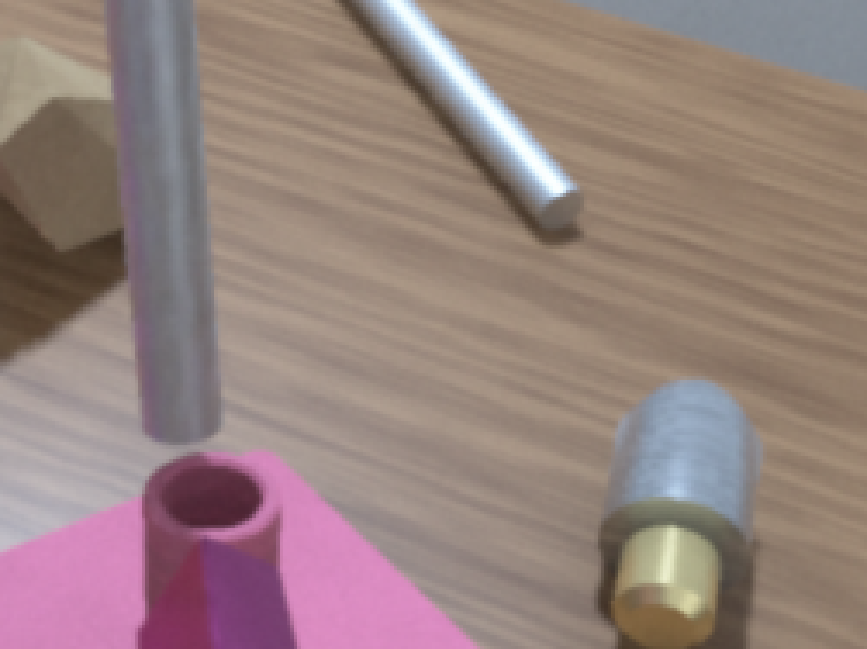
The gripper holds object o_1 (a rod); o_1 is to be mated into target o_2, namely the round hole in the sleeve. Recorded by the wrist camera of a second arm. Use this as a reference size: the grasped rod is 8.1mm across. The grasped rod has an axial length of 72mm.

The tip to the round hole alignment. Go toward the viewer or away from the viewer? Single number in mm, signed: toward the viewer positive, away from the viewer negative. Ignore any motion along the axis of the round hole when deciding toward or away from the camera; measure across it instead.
+4.9

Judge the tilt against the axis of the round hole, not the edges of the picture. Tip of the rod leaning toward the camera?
Yes

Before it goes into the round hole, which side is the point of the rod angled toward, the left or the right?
It's angled toward the right.

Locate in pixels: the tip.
[182, 422]

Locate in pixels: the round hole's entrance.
[211, 493]

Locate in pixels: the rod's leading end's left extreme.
[141, 424]

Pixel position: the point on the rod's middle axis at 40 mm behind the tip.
[152, 53]

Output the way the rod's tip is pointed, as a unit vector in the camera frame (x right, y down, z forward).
[0.11, 0.87, 0.49]

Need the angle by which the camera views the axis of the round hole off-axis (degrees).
49.6°

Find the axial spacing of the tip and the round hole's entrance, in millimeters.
5.1 mm

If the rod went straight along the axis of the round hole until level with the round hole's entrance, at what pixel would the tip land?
[182, 461]
